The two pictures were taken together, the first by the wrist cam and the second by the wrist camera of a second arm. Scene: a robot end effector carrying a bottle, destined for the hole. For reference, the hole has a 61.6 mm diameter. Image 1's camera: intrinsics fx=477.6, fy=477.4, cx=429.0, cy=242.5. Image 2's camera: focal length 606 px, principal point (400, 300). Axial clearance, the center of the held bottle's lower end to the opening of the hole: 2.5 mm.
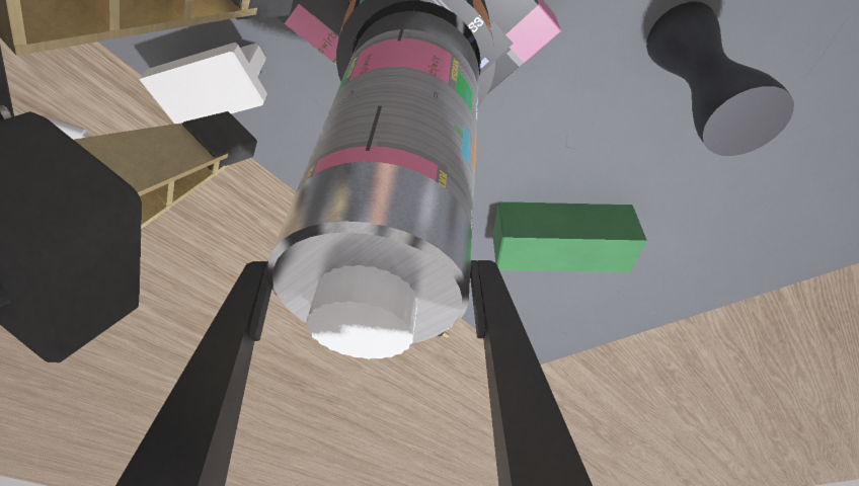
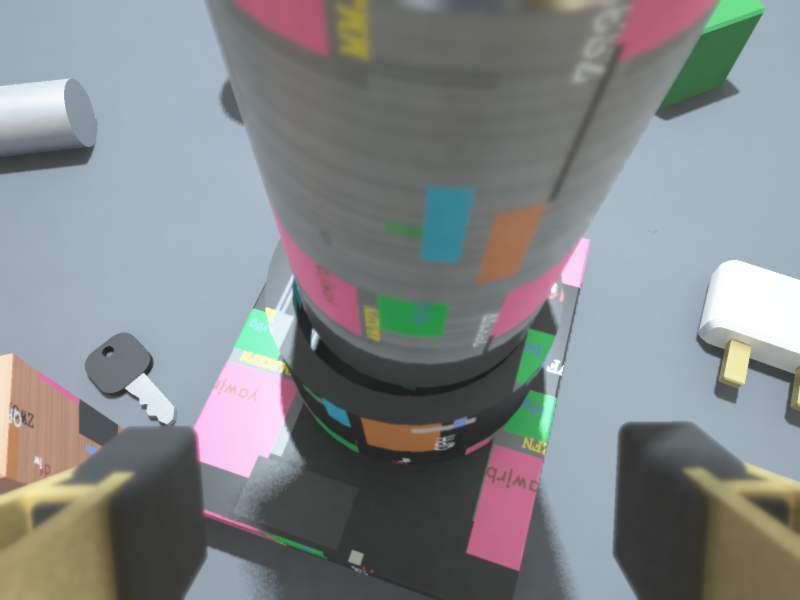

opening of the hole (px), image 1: (416, 68)
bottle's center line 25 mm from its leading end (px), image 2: (425, 220)
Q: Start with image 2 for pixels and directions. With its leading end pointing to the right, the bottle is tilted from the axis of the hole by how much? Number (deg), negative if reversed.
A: -2.3
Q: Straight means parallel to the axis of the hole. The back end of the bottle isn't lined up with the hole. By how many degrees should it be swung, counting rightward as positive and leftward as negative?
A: -2.3°
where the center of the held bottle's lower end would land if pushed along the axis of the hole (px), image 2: (420, 278)
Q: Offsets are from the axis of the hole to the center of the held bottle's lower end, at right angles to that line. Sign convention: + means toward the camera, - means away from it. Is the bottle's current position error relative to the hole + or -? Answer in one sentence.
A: The error is -.
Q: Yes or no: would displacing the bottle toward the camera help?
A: Yes
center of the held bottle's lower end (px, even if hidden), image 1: (415, 74)
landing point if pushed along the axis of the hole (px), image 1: (415, 71)
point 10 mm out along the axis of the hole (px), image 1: (415, 78)
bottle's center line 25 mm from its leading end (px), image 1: (409, 103)
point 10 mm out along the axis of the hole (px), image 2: (413, 259)
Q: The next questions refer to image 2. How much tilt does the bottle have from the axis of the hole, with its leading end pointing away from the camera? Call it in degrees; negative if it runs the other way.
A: +4.3
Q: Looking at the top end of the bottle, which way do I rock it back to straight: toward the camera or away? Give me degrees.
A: Away from the camera, 4.3°
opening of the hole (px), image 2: (413, 280)
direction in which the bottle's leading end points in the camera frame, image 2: [-0.02, 0.41, 0.91]
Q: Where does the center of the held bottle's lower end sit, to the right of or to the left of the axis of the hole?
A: right
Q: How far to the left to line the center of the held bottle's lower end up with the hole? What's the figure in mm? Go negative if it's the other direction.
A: +1.7
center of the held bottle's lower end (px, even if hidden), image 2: (420, 273)
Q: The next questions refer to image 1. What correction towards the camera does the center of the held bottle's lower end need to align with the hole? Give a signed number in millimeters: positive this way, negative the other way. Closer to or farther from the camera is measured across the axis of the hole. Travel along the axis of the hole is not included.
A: +1.8
